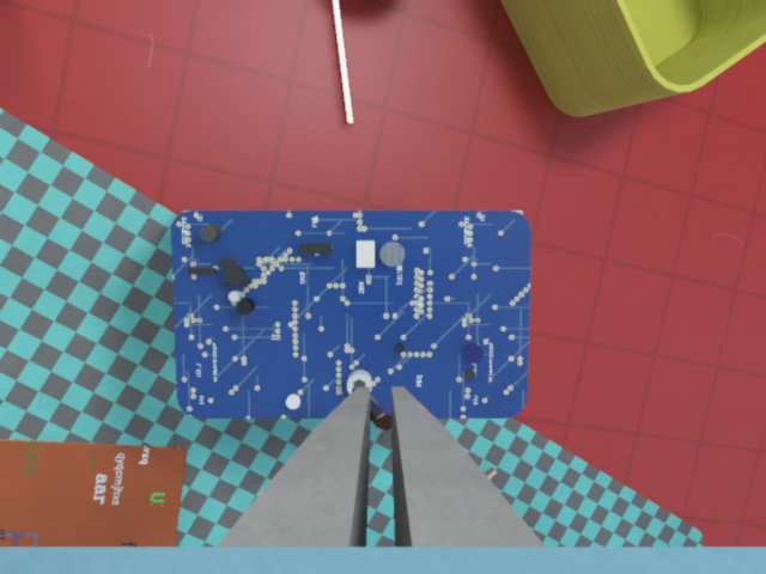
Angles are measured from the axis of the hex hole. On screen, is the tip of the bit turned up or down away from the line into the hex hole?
down

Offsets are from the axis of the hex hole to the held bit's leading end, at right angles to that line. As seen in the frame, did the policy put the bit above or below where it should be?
Above

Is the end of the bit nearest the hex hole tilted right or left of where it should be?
left
